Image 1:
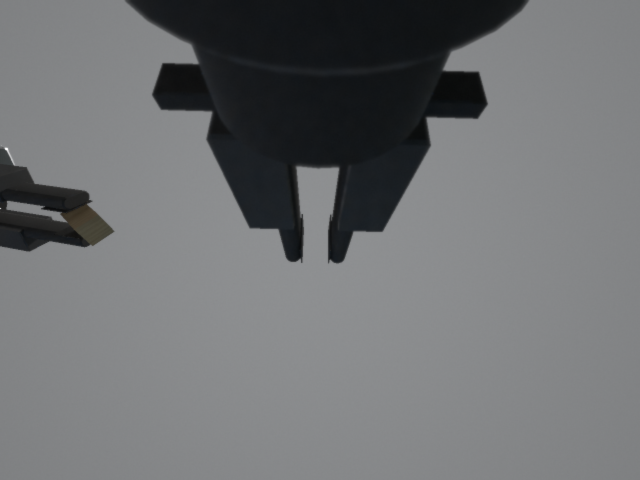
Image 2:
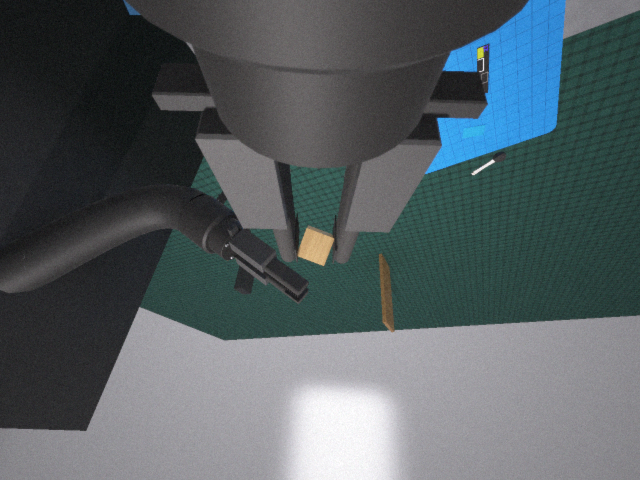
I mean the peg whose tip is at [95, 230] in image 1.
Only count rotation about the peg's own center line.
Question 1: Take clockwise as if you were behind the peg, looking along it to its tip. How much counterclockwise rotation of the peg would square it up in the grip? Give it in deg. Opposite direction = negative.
19

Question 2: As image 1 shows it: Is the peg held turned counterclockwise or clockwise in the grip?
counterclockwise

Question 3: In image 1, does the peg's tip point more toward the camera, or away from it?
toward

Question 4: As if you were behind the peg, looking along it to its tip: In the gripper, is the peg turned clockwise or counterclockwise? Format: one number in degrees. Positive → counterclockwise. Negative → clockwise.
-19
